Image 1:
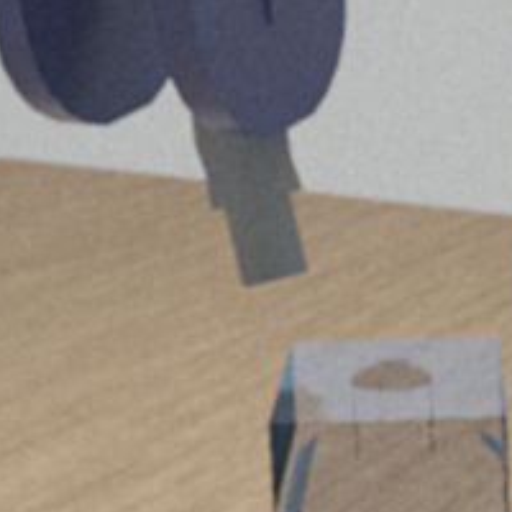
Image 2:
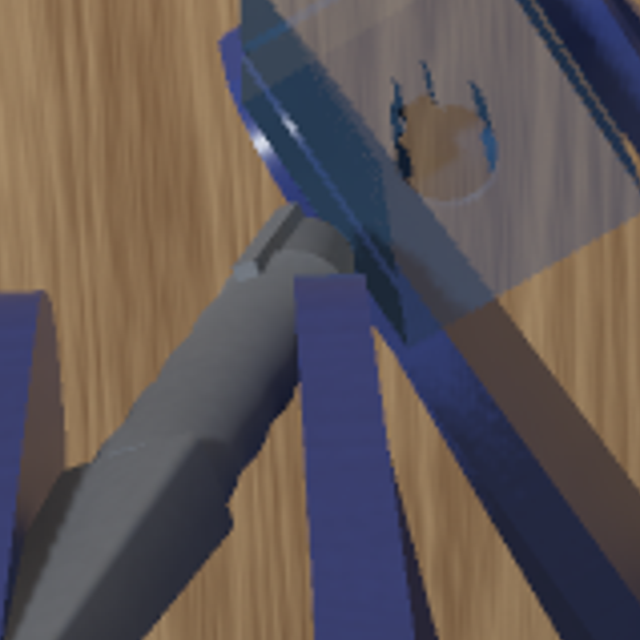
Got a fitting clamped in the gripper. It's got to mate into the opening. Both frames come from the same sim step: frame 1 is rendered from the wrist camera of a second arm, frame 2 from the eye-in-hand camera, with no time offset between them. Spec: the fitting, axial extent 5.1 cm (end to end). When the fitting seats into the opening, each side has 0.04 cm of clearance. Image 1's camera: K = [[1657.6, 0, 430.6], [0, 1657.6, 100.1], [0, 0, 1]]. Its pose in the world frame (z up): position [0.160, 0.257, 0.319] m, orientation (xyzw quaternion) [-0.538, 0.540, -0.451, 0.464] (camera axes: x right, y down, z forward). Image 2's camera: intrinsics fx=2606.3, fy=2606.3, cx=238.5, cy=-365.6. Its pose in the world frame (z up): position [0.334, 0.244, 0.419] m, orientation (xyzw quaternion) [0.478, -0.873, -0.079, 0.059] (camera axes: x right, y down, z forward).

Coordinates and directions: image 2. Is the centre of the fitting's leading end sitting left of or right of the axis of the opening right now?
Left
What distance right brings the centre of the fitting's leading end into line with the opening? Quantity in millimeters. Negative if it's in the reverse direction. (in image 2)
8.3
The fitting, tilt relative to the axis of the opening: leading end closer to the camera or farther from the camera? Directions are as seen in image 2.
Farther
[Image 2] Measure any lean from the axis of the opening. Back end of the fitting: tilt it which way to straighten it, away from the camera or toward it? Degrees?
Away from the camera, 6°
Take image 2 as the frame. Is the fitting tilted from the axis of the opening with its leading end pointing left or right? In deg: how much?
Right, 16 deg
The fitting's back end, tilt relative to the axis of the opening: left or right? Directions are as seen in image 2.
Left
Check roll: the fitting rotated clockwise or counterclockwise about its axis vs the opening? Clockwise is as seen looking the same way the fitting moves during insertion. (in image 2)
Clockwise
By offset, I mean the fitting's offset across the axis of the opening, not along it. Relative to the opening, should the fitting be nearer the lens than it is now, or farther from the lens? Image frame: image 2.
Nearer
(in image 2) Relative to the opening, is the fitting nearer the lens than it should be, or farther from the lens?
Farther
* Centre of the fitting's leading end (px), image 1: (276, 279)
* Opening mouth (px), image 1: (391, 376)
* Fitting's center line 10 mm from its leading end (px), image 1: (244, 148)
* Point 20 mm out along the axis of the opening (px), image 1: (378, 108)
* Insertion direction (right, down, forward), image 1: [0.04, 0.99, 0.16]
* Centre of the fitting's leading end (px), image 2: (311, 259)
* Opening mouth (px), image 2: (447, 155)
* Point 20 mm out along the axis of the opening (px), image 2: (481, 320)
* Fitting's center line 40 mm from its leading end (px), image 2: (60, 625)
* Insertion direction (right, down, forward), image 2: [-0.01, -0.21, 0.98]
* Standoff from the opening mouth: 7.2 mm
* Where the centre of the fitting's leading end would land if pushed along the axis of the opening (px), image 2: (307, 203)
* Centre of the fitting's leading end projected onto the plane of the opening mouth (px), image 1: (281, 372)
